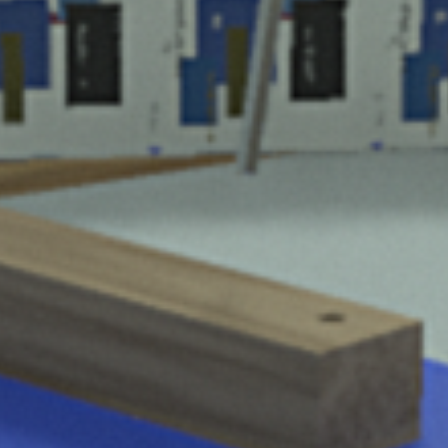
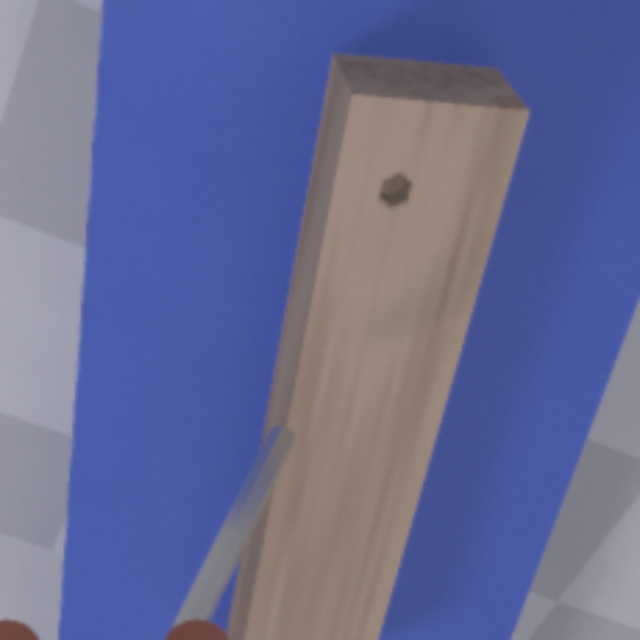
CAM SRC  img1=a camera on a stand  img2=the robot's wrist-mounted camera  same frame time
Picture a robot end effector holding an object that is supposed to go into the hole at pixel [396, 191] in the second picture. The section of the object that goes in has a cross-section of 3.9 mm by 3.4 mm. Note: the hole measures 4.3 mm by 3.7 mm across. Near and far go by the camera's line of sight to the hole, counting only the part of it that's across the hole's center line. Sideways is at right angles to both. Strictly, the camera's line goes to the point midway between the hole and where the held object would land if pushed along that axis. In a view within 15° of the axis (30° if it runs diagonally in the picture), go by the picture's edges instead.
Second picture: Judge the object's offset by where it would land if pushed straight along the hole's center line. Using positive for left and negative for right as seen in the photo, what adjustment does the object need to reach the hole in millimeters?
-23.7 mm
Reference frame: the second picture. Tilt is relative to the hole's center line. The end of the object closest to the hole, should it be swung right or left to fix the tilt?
It should be swung left.
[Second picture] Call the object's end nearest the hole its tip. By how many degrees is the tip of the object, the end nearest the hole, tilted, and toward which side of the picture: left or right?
21.7° to the right
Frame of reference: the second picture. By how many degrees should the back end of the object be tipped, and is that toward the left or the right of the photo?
21.7°, toward the right.
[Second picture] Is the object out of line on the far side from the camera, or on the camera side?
On the far side from the camera, 20.5 mm.
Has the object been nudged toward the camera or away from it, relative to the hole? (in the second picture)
Away from it
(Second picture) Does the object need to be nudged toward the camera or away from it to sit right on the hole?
Toward it
